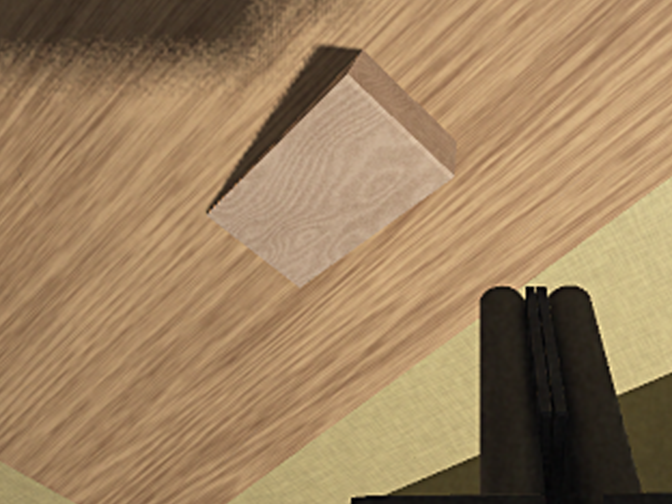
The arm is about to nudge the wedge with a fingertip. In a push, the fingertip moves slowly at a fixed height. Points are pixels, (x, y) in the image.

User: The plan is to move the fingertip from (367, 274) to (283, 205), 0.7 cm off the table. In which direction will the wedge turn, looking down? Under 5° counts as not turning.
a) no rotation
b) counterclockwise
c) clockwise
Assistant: c
